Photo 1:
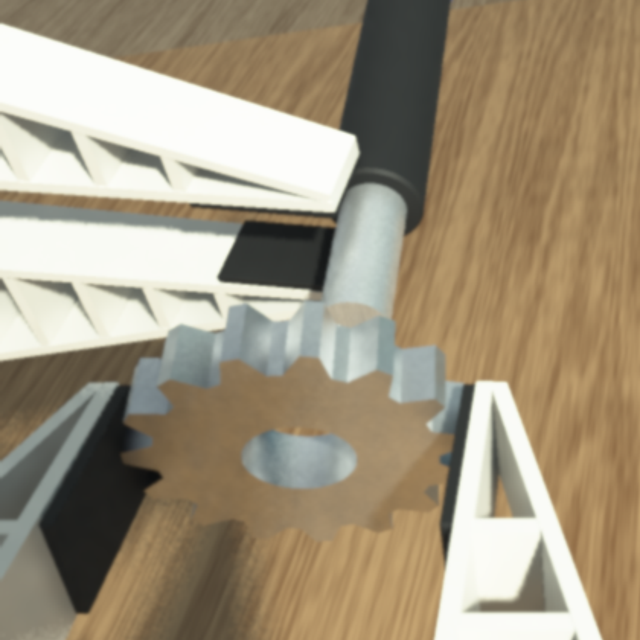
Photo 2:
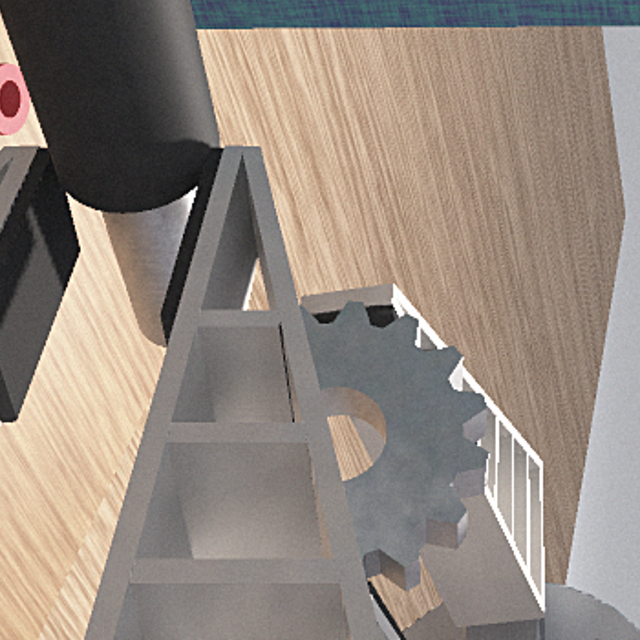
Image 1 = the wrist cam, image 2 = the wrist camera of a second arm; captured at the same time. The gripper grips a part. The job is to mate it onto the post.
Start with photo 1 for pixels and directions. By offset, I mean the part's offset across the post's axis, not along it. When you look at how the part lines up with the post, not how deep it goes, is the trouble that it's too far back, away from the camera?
No

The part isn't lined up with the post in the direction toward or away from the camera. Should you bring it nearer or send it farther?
Farther

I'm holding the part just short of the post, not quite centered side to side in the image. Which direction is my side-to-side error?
Leftward.

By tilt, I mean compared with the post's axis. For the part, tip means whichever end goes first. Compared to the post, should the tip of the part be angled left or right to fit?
Right.

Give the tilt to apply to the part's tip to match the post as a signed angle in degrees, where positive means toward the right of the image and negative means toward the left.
+4°

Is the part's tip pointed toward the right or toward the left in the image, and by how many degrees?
Toward the left, 4°
